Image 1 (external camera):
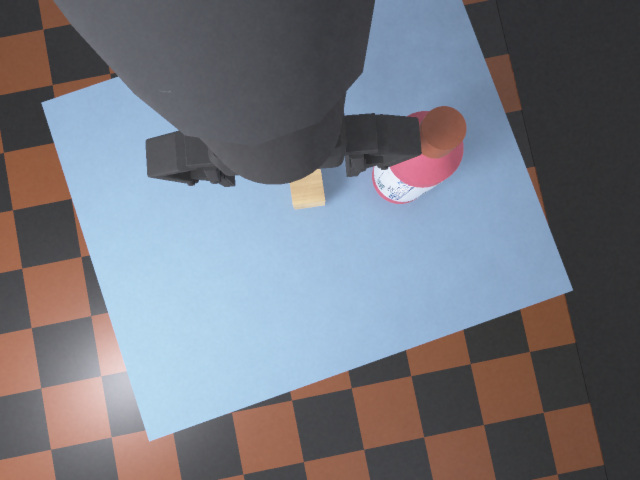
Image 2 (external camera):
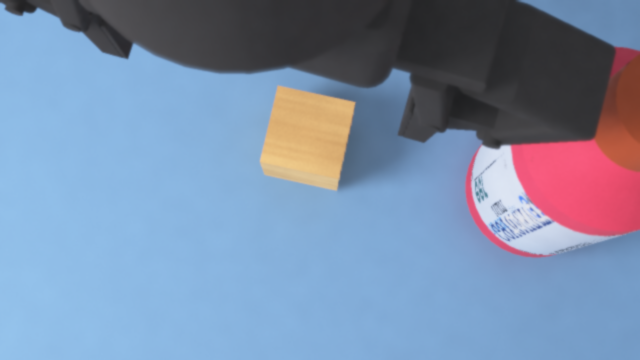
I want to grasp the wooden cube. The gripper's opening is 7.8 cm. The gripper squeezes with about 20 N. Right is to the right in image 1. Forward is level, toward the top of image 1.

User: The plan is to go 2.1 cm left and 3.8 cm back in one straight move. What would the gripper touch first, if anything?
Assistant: Nothing
